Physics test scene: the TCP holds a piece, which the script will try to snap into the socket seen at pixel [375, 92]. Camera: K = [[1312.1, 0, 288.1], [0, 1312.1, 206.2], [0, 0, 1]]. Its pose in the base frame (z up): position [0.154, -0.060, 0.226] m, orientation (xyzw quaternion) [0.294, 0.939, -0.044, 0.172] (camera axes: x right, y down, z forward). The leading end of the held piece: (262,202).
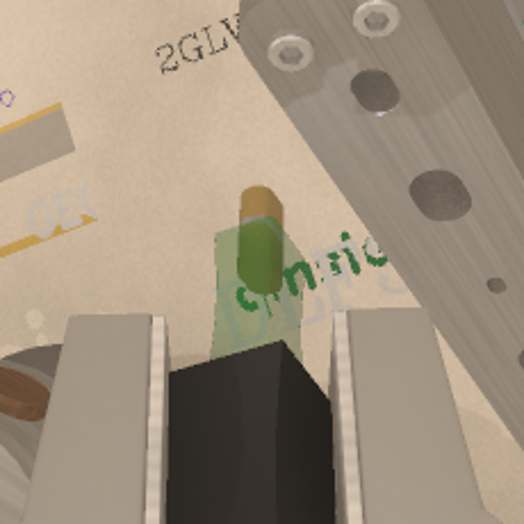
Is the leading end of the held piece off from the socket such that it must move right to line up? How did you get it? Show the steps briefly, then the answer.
Tip at (262,202), socket at (375,92)
Gap along the axis ≈ 10.5 mm
Pushed straight in, it lands at (264,121)
Its miss has a component of 111.6 px left
Scale that way ≈ 10.92 px/mm
Offset = 111.6 / 10.92 = 10.2 mm
Final answer: Yes
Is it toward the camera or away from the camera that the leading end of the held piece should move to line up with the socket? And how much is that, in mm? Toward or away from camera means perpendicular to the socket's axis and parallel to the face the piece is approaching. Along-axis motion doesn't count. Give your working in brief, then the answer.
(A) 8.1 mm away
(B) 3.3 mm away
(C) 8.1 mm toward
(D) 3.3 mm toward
Tip at (262,202), socket at (375,92)
Gap along the axis ≈ 10.5 mm
Pushed straight in, it lands at (264,121)
Its miss has a component of 26.7 px away from the camera
Scale that way ≈ 8.14 px/mm
Offset = 26.7 / 8.14 = 3.3 mm
Final answer: D
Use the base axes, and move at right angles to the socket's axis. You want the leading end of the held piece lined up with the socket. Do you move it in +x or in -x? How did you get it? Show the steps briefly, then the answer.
Move right ≈ 10.2 mm, along [-0.79, 0.53, -0.33]
Move away from the camera ≈ -3.3 mm, along [0.58, 0.45, -0.67]
x: 10.2 × -0.79 + -3.3 × 0.58 = -10.0 mm
Final answer: -x
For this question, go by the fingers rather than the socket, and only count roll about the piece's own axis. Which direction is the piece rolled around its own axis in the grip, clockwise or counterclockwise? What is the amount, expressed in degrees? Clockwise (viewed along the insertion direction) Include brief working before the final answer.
Across its tip, its midline runs from (246,208) to (278,197)
Square in the fingers, that would run from (244,202) to (280,203)
So it's rolled about 26° counterclockwise
Final answer: Counterclockwise, 26°
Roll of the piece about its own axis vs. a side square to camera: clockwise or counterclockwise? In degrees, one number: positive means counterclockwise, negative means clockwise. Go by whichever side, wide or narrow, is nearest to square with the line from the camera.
28
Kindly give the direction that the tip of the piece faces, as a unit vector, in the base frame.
[-0.21, -0.72, -0.66]
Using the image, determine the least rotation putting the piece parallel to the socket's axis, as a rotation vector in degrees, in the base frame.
[0, 0, 0]
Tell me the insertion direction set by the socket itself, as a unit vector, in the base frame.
[-0.21, -0.72, -0.66]
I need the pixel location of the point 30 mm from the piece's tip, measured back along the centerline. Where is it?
(252,506)
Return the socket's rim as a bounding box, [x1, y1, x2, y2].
[350, 70, 399, 113]
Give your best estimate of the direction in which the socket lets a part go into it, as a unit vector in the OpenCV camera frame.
[0.00, -0.72, 0.69]
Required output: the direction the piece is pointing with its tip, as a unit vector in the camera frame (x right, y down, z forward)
[0.01, -0.72, 0.69]
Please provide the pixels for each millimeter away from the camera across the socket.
8.3
